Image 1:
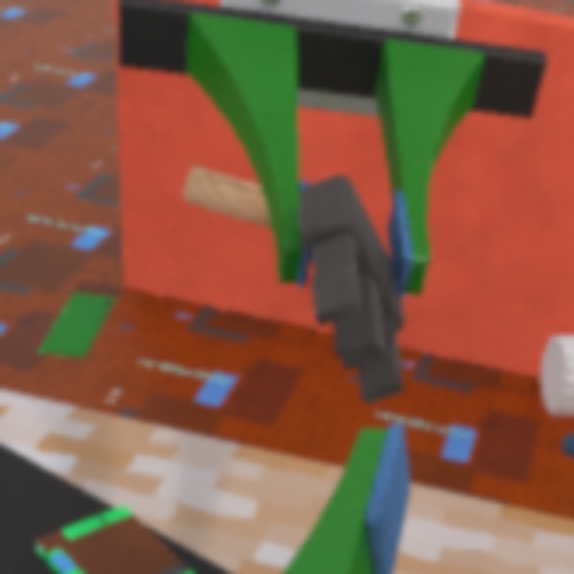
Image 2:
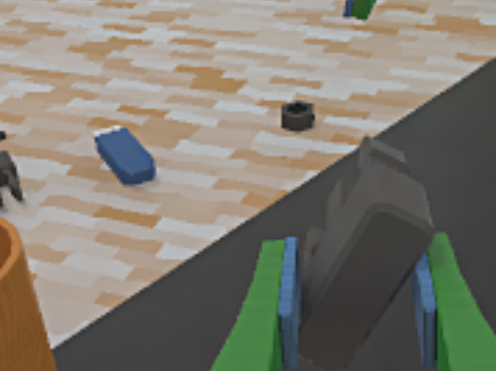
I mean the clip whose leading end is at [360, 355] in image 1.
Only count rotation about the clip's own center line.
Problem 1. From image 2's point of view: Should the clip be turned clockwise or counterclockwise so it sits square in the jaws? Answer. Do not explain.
Counterclockwise
